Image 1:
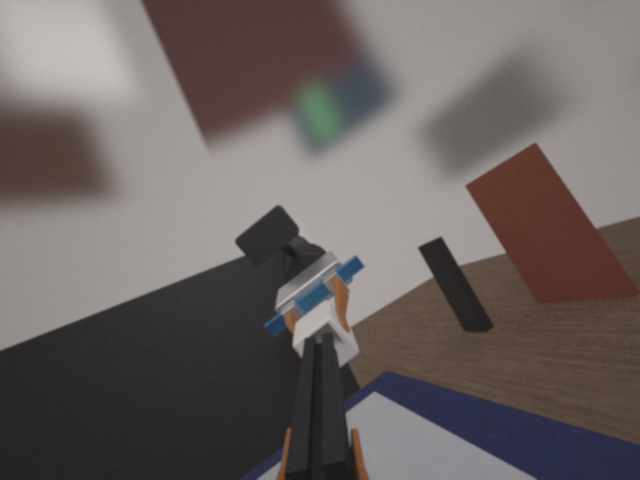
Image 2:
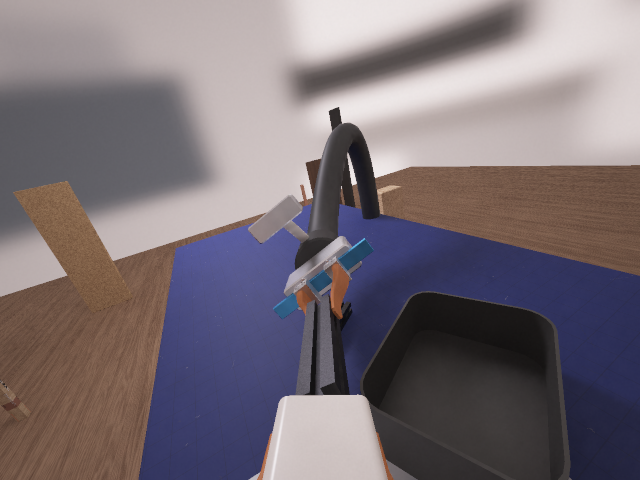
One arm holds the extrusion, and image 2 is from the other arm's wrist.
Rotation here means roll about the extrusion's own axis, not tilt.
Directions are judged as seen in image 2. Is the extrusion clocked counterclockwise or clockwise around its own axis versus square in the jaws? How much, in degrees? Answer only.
13° clockwise
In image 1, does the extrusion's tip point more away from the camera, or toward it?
Away
